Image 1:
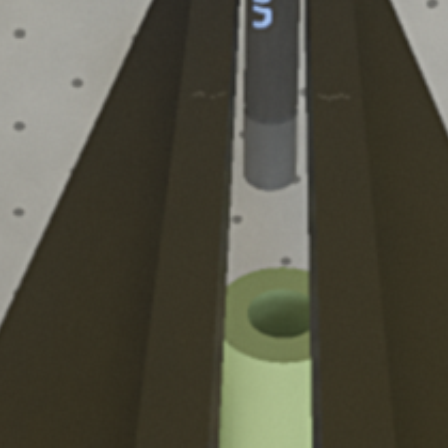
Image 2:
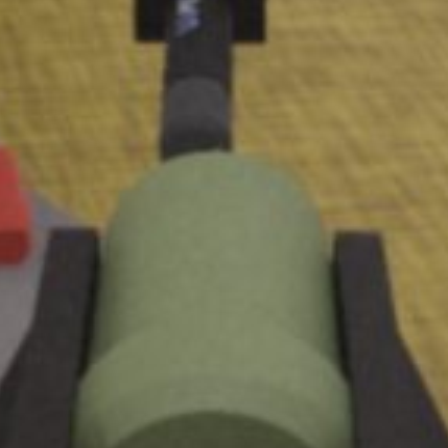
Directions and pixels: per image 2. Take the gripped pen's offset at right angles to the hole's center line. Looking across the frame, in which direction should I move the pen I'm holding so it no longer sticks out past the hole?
To the right.
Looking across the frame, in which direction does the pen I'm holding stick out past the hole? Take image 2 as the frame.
To the left.
